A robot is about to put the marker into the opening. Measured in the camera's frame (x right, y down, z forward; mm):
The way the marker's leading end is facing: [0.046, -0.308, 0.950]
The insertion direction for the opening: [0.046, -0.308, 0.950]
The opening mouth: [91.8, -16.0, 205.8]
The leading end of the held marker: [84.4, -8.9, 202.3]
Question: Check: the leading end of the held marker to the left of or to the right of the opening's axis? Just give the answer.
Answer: Left
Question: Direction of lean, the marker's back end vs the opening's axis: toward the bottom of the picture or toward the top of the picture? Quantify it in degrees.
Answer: 0°
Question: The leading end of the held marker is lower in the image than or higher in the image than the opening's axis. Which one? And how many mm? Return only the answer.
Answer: Lower, 6 mm
